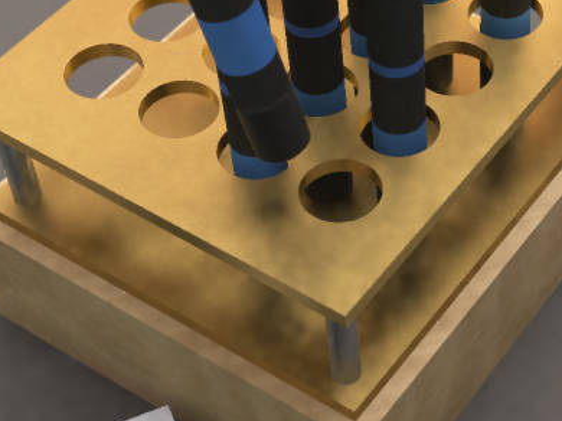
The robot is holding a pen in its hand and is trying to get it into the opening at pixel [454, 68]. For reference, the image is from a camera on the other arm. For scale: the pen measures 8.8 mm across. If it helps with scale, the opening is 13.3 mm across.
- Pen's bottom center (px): (283, 146)
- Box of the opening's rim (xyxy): [415, 41, 493, 96]
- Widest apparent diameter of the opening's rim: 78 px
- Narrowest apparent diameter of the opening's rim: 55 px
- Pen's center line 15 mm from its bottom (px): (253, 72)
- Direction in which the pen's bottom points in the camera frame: [0.19, 0.68, 0.71]
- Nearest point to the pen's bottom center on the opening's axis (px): (454, 13)
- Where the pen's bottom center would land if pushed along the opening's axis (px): (291, 200)
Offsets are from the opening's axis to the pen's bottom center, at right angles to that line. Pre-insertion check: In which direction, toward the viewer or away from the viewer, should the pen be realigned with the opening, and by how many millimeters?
Away from the viewer, 27.2 mm
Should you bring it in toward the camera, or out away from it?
Out away from it
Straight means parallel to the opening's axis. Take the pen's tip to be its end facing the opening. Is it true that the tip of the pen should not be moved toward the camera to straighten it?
Yes
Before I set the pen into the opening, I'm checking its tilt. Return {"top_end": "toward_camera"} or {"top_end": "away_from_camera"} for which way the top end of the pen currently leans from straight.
{"top_end": "away_from_camera"}
